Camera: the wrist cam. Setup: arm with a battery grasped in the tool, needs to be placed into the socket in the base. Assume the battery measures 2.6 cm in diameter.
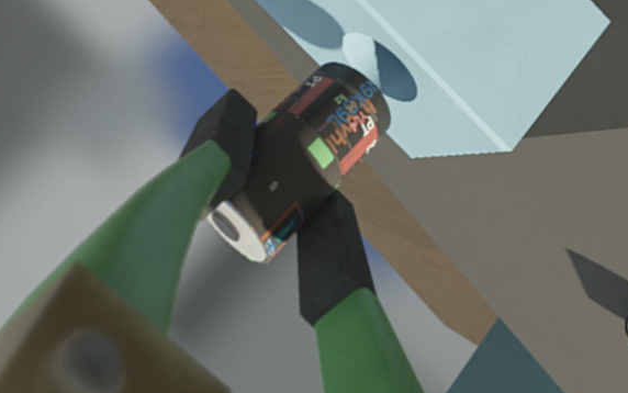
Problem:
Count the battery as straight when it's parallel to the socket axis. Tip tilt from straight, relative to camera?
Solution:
12° away from the camera.

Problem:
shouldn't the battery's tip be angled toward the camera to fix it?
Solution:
yes

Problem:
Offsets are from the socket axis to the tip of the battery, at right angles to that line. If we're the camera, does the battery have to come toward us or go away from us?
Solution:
away from us

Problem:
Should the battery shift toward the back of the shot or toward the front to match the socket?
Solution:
Toward the back
